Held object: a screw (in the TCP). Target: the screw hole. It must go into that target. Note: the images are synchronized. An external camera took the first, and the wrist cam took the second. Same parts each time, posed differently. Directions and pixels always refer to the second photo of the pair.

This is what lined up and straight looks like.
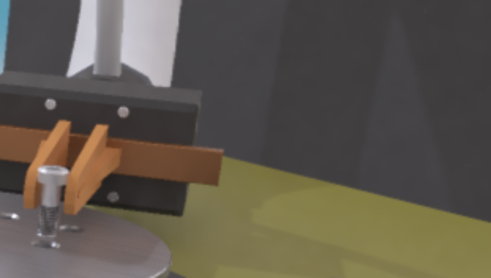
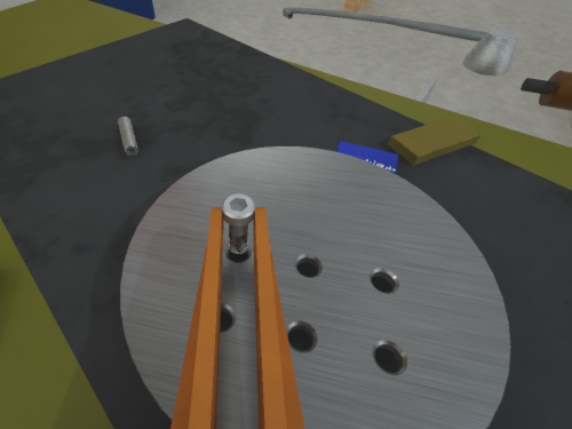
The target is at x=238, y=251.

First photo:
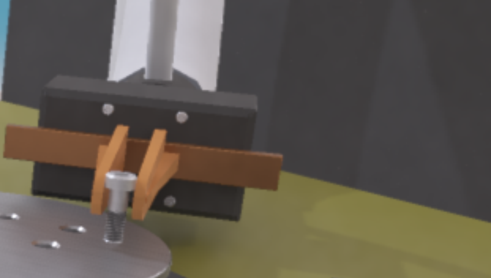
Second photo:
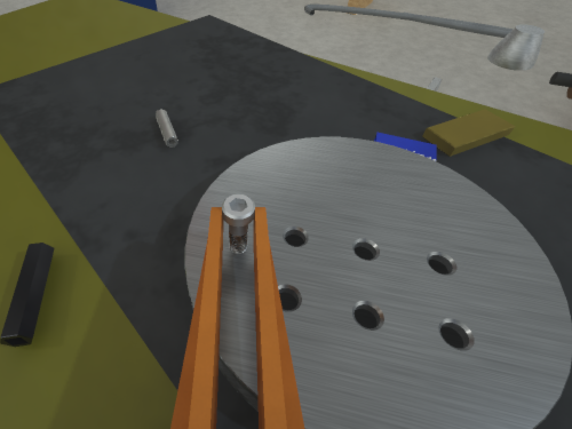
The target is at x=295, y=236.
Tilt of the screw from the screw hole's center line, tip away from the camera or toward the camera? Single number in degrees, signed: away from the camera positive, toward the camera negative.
1

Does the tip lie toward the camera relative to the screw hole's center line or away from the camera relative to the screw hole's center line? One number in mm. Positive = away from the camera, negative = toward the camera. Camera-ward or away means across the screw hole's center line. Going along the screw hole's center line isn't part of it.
-11.9
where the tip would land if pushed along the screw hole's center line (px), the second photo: x=238, y=250
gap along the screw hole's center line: 3.2 mm

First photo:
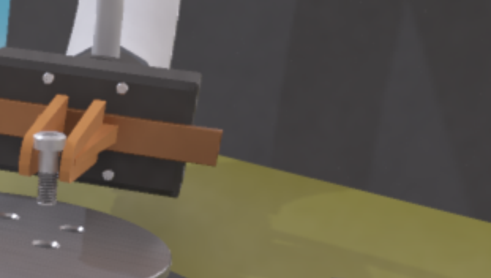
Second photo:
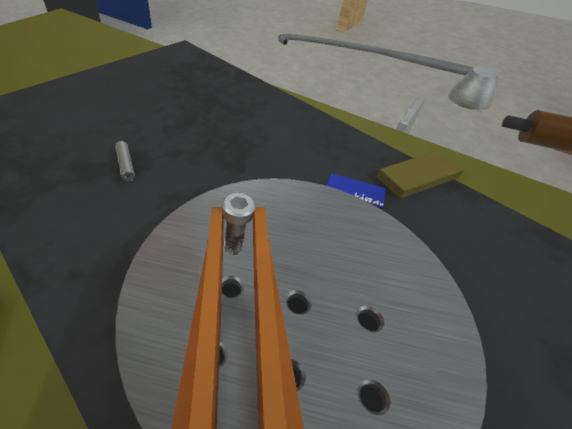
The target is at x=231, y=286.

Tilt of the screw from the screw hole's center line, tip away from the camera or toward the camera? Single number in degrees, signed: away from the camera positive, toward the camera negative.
-2

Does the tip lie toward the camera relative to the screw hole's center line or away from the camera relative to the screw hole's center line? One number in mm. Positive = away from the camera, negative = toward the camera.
7.8
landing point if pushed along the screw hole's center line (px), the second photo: x=232, y=272
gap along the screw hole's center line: 19.2 mm

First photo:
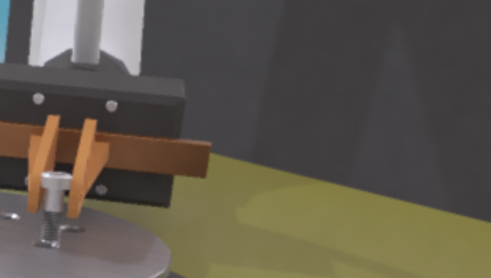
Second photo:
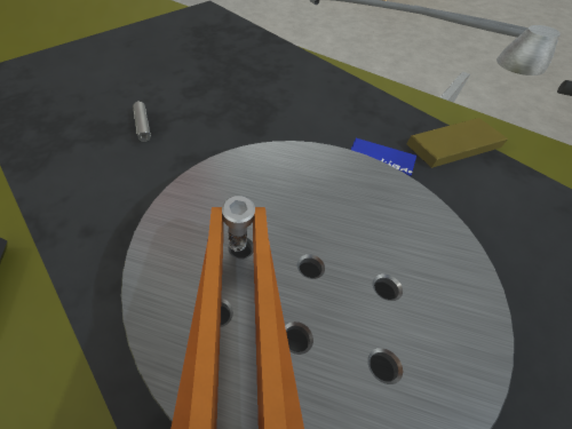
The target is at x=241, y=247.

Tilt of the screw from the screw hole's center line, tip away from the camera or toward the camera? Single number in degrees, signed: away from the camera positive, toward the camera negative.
4

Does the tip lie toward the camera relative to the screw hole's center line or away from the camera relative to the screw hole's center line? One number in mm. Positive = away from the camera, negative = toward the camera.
0.7
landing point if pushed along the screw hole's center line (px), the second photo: x=237, y=245
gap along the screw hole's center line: 1.8 mm

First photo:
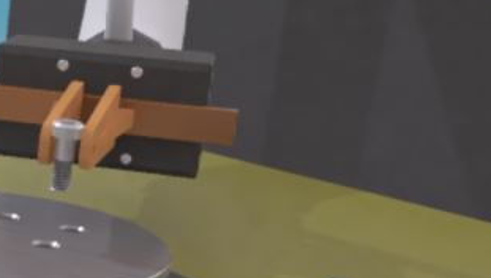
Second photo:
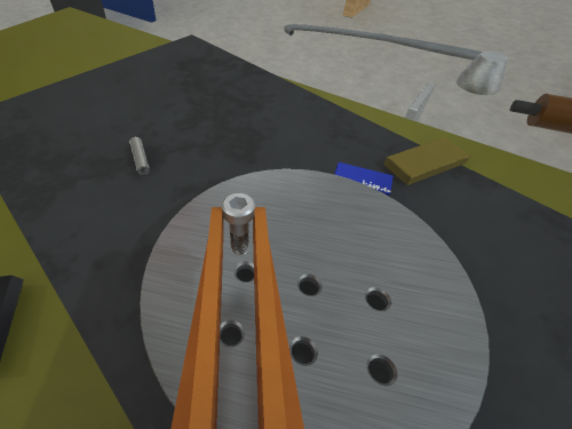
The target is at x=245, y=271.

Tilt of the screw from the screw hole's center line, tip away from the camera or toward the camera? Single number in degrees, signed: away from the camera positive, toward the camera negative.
-3

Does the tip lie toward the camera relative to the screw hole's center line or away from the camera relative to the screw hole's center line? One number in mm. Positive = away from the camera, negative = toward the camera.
-2.0
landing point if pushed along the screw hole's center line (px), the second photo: x=239, y=275
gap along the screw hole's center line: 22.9 mm

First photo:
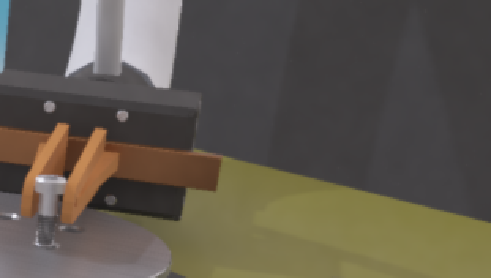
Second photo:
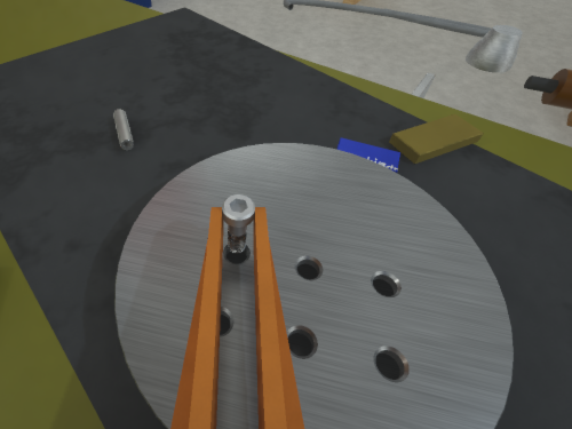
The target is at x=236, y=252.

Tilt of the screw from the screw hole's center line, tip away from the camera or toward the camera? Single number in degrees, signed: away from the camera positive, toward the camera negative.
1

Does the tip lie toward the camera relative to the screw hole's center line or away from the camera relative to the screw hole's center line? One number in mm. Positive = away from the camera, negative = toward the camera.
3.1
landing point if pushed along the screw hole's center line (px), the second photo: x=236, y=246
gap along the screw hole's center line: 0.7 mm
